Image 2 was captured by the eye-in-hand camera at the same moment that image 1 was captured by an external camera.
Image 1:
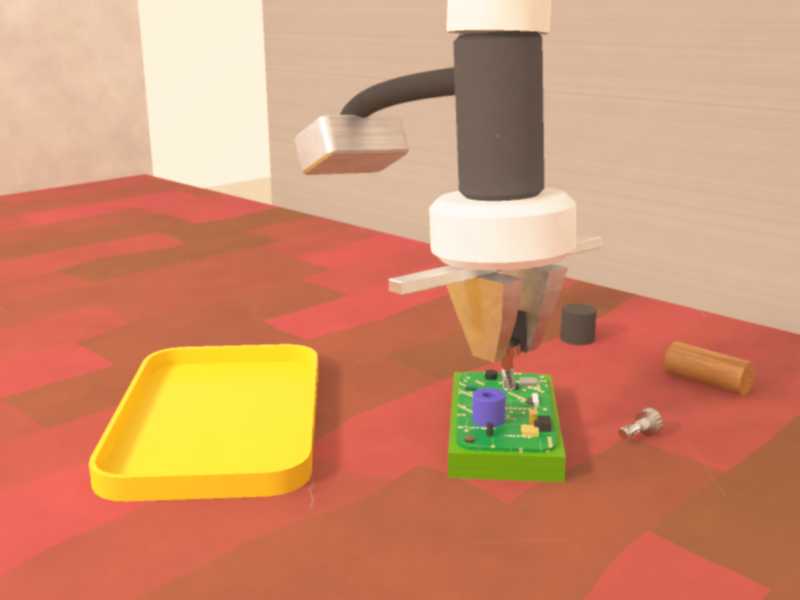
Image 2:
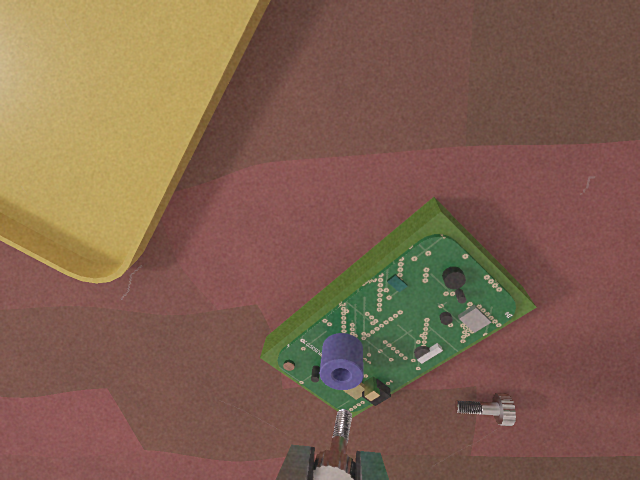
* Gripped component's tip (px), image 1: x=509, y=387
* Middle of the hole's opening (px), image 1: x=489, y=394
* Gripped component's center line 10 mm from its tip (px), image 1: x=507, y=369
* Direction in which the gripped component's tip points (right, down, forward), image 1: [0.12, 0.92, 0.37]
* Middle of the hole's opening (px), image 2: x=341, y=375
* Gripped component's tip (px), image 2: x=344, y=414
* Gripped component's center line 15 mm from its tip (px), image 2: x=338, y=450
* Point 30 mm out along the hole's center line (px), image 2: x=337, y=450
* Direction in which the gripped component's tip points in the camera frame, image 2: [0.21, -0.46, 0.86]
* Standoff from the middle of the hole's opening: 0.0077 m
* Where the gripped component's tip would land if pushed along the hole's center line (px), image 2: x=345, y=397
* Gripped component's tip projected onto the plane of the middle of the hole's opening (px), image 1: x=508, y=401
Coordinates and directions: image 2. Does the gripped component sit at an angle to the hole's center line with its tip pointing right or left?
Right
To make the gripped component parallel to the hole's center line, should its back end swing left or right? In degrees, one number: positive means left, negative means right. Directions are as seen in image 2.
-7
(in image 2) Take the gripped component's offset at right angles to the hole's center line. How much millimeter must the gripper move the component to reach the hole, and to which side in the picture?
1.9 mm to the left
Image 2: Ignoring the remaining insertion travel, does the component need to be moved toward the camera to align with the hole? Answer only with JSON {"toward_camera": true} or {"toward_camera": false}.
{"toward_camera": true}
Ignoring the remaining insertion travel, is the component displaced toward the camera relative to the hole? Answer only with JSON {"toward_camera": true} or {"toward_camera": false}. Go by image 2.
{"toward_camera": false}
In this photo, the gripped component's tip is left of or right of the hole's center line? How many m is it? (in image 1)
0.0100 m right
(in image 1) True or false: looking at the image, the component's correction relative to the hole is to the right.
False
